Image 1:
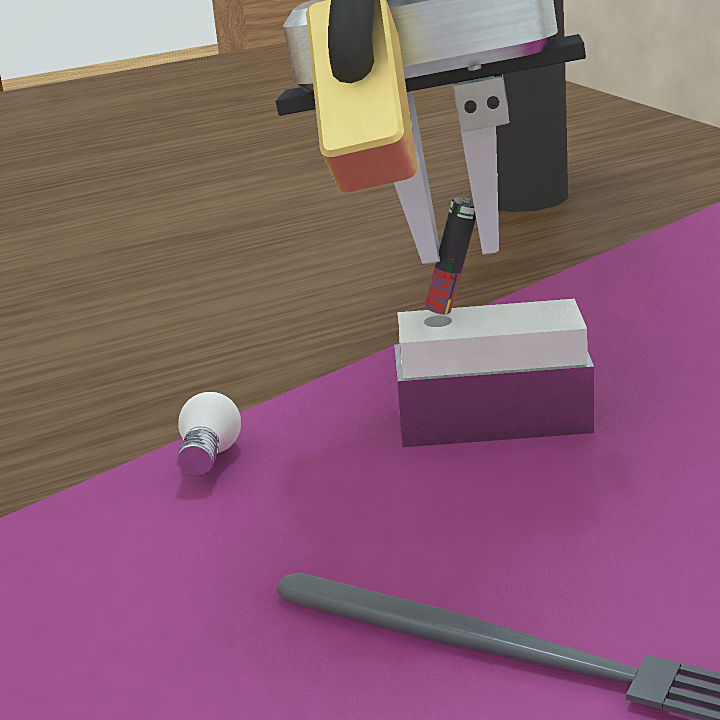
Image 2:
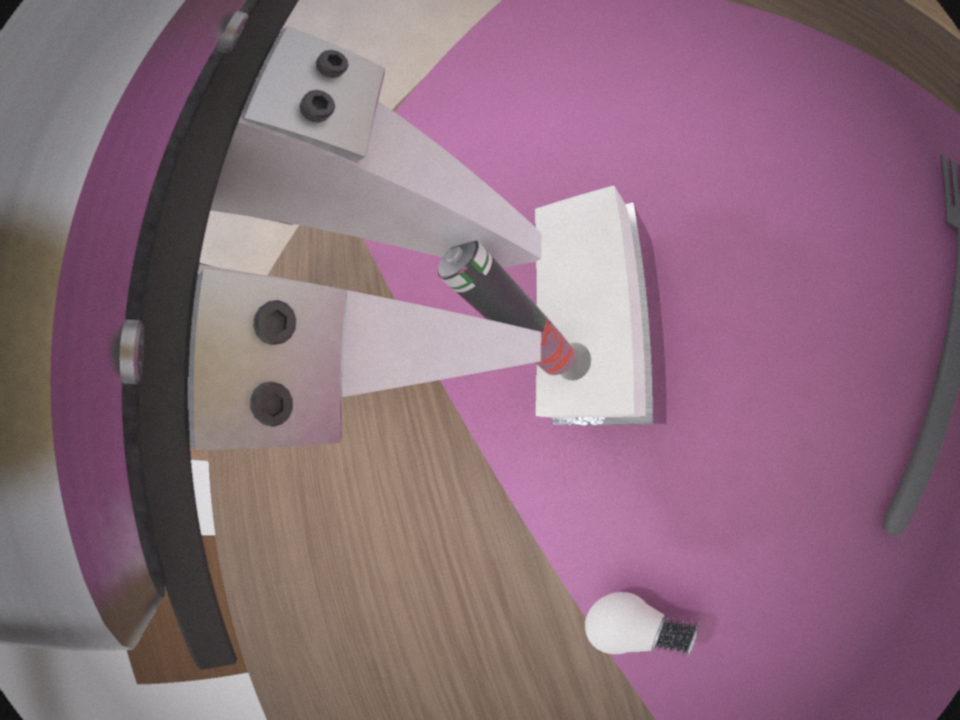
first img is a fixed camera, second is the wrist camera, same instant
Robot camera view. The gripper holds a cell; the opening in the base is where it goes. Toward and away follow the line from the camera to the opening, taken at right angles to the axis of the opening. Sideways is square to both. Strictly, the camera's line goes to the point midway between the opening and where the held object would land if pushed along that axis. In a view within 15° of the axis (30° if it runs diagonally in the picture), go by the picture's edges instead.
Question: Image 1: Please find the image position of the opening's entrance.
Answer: [437, 321]
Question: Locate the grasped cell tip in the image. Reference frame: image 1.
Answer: [437, 309]
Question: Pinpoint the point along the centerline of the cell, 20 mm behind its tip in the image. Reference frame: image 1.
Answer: [450, 261]
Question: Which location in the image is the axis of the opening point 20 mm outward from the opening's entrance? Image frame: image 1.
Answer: [435, 273]
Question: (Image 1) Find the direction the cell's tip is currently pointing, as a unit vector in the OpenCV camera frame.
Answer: [-0.22, 0.89, 0.39]
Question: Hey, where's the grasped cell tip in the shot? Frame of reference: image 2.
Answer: [558, 358]
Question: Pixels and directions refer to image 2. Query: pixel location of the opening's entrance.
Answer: [573, 361]
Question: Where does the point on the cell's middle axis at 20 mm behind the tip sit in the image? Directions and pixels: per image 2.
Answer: [520, 320]
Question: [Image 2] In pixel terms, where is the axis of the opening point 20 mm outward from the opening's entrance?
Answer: [539, 346]
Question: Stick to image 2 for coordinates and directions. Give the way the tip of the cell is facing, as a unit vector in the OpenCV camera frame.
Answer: [0.60, 0.45, 0.66]
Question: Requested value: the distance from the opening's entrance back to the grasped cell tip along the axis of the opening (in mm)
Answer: 3.8
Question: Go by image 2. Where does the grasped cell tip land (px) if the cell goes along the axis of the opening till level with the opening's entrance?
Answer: [564, 361]
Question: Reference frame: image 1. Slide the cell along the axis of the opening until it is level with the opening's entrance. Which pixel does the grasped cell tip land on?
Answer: [438, 318]
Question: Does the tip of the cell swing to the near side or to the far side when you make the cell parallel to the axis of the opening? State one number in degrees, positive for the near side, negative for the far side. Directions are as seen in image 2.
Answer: -9
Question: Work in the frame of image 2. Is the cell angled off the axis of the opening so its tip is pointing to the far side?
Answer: No
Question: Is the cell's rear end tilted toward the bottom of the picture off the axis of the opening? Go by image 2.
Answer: No
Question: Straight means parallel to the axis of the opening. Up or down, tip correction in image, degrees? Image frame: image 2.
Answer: Up 15°
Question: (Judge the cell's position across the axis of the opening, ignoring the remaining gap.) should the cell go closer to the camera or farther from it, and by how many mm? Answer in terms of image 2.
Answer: closer to the camera, 2.8 mm
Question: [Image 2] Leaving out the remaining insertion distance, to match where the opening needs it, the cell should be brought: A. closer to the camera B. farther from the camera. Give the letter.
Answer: A
